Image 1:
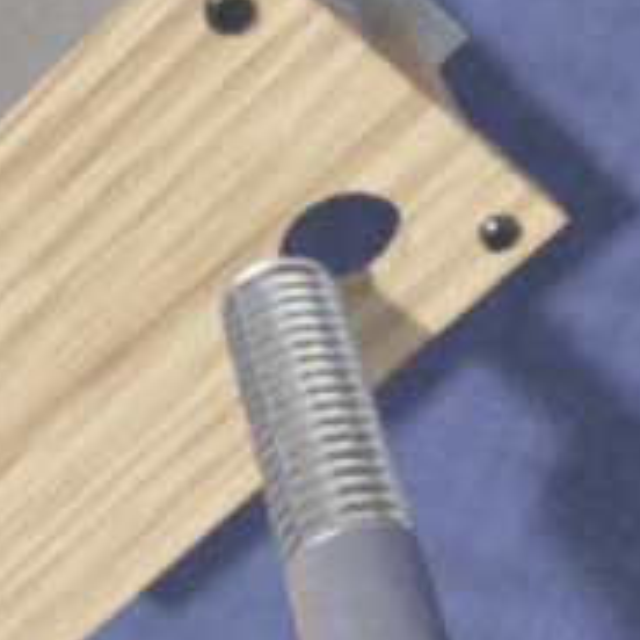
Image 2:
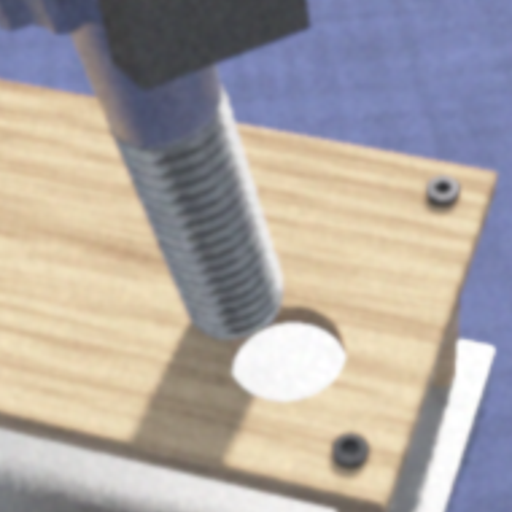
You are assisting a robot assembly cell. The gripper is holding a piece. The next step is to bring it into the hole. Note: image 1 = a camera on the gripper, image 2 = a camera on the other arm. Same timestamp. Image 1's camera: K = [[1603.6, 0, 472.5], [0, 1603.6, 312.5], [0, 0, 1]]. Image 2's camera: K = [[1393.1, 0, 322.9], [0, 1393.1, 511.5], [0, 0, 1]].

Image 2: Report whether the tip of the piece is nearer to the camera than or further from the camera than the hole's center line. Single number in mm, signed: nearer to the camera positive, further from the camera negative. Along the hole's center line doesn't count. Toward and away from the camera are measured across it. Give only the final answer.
-6.1

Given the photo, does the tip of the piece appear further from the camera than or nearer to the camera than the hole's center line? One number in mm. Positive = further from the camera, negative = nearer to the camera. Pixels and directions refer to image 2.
6.1

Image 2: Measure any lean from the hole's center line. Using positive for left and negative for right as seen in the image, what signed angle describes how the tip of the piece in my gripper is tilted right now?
-5°

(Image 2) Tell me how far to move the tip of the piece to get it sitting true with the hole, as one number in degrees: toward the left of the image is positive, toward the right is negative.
5°

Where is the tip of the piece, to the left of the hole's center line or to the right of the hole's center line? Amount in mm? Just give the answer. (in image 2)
4.8 mm left

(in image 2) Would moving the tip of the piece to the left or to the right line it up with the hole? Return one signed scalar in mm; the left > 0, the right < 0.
-4.8
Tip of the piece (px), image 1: (279, 298)
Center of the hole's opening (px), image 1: (345, 247)
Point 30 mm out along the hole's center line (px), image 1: (429, 456)
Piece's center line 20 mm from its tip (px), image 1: (322, 453)
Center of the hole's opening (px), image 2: (286, 351)
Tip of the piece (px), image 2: (235, 300)
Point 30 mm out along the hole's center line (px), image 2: (258, 171)
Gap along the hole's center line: 3.3 mm
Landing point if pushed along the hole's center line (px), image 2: (238, 317)
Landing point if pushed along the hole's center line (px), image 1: (272, 278)

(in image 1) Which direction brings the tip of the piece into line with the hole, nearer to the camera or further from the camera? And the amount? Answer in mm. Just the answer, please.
0.4 mm nearer
